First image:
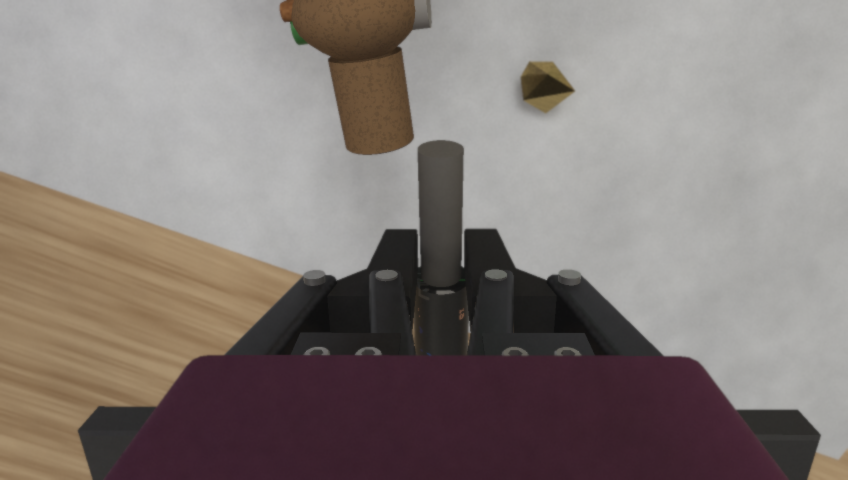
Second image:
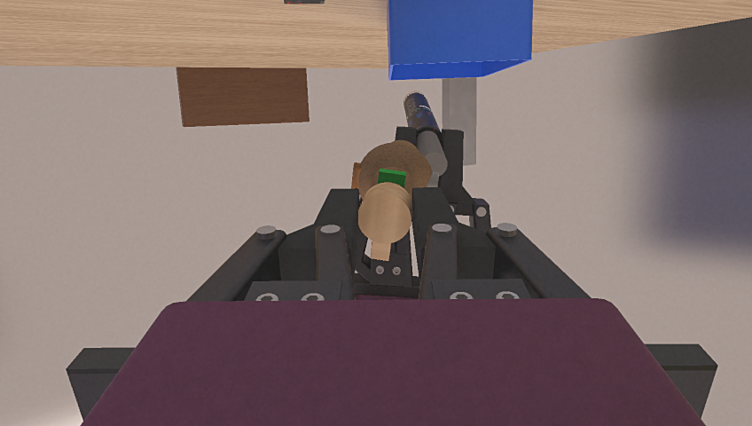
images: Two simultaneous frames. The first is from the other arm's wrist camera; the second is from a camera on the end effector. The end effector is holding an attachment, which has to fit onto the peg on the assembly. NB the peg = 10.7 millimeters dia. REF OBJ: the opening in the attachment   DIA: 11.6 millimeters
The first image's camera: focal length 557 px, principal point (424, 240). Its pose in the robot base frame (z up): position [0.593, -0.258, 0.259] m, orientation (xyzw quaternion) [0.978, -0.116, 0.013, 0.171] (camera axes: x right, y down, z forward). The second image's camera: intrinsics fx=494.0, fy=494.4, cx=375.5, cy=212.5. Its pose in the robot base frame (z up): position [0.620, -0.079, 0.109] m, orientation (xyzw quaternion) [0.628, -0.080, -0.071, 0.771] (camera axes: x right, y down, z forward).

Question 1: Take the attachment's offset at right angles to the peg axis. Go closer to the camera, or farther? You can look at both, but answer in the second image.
Farther.
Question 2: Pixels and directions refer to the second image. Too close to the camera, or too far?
Too close.
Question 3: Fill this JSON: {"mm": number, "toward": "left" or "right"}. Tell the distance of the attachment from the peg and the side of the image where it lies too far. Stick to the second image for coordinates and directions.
{"mm": 13.0, "toward": "left"}
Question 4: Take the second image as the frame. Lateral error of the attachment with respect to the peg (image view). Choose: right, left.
Left
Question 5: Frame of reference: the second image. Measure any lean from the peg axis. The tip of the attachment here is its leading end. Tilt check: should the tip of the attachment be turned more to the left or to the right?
left
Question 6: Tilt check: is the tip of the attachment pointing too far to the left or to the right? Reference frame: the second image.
right
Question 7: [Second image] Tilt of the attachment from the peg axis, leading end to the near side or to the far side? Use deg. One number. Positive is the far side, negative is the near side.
3
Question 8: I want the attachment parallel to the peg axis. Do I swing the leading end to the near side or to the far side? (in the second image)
near side
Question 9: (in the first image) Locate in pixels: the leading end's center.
(380, 142)
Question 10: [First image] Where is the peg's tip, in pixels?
(440, 148)
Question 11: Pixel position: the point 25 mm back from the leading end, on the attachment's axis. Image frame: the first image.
(360, 30)
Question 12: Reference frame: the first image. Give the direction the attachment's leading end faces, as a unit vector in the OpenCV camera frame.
[0.13, 0.86, 0.49]
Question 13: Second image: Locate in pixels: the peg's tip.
(434, 164)
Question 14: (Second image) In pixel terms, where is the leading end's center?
(400, 159)
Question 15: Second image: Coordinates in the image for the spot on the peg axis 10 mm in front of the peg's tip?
(436, 172)
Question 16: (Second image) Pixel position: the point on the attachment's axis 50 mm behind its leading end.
(389, 200)
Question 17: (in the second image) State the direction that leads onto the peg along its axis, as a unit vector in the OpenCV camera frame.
[0.01, -0.40, 0.92]
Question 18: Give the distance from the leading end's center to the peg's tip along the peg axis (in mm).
1.0 mm
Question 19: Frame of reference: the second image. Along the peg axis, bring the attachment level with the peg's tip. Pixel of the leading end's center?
(400, 158)
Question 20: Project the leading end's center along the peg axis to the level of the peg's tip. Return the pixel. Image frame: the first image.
(380, 146)
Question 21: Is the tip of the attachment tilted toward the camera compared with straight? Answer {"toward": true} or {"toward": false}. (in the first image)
{"toward": true}
